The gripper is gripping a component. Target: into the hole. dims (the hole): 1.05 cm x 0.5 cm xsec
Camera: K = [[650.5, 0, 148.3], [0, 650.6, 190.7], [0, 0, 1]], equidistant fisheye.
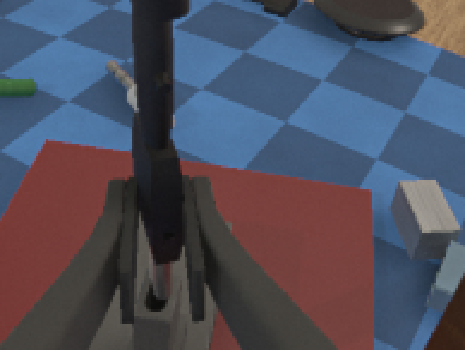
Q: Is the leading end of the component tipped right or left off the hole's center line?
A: Right
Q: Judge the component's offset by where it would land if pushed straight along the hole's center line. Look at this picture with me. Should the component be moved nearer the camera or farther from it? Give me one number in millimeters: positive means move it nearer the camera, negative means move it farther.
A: +3 mm
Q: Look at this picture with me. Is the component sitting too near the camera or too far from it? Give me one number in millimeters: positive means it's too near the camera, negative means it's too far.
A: -3 mm
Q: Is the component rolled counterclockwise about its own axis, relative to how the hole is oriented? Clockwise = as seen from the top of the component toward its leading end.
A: Yes
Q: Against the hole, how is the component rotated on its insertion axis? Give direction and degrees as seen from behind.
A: Anticlockwise 25°
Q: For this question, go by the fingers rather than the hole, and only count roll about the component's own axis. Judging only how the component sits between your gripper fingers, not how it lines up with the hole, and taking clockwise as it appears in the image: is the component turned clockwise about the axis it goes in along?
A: No
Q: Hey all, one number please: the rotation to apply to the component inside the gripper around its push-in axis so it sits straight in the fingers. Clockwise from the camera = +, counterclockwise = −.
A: 12°
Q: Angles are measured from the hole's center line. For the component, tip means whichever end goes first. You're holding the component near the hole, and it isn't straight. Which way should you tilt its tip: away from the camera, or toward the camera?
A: toward
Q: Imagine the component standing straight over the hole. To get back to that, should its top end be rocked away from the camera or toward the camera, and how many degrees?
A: Away from the camera, 3 degrees.
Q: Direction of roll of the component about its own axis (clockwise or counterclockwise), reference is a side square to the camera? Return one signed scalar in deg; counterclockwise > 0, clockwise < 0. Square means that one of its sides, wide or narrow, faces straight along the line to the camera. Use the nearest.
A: 12
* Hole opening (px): [158, 294]
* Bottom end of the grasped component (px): [160, 284]
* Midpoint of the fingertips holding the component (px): [159, 196]
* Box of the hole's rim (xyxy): [145, 277, 170, 311]
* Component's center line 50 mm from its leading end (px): [155, 120]
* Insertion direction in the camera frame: [-0.01, 0.74, 0.67]
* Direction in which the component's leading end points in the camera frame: [0.03, 0.70, 0.71]
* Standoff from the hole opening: 0 mm
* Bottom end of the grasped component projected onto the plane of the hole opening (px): [160, 285]
